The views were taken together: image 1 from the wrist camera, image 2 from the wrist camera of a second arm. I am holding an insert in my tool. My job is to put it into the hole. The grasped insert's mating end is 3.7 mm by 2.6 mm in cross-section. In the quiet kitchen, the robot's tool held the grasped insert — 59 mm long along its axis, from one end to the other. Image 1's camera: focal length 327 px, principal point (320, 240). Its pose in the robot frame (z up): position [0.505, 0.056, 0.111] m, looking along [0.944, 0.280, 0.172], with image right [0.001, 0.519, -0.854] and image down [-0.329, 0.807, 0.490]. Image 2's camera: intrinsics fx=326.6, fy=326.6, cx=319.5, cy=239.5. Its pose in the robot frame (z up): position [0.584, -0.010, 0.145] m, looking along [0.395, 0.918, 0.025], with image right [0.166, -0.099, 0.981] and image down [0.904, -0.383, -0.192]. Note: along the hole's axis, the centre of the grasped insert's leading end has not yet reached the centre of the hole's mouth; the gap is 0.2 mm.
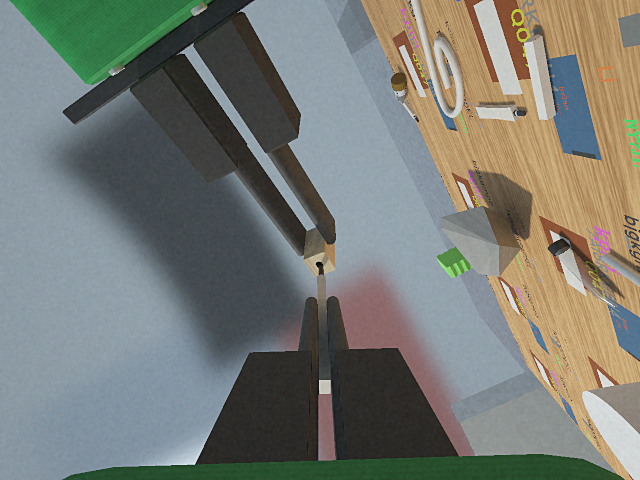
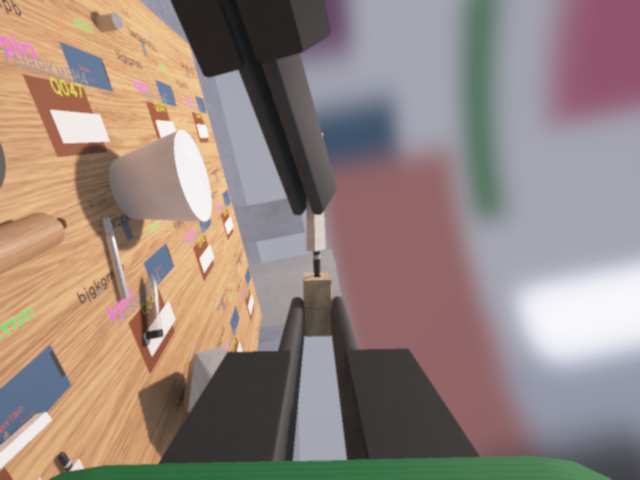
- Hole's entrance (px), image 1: (319, 264)
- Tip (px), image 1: (321, 267)
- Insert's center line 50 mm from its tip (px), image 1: (323, 362)
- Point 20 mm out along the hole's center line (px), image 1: (318, 295)
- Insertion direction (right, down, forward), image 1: [0.02, -0.60, 0.80]
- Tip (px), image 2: (317, 274)
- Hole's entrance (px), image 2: (317, 276)
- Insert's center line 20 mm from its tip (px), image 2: (315, 227)
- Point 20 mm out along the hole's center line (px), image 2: (316, 228)
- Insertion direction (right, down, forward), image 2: [0.01, 0.99, 0.14]
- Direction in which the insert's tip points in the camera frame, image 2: [0.02, 1.00, 0.08]
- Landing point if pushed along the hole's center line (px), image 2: (317, 275)
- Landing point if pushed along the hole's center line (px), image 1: (321, 266)

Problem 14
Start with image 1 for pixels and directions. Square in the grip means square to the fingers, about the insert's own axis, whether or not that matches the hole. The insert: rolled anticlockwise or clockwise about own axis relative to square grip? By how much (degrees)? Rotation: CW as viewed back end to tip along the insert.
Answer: Hard to tell from this view: probably between 12 deg clockwise and 29 deg anticlockwise. A closer look or another angle would help.

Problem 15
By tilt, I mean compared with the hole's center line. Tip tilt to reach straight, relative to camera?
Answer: 3° away from the camera.

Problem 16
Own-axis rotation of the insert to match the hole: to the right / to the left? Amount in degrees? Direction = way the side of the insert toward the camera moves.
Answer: Unclear from this view: probably between 52 deg left and 11 deg left. I'd look again from closer, or from another side.

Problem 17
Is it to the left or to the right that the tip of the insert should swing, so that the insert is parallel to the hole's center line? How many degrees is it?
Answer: Right, 2 deg

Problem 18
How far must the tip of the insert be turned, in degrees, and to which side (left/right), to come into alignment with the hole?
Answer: 2 degrees, right

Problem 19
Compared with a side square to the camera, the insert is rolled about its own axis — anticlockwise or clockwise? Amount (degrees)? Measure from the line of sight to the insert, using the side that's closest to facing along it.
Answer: Can't tell exactly from this view: probably between 34 deg clockwise and 7 deg anticlockwise. A closer look or another angle would help.
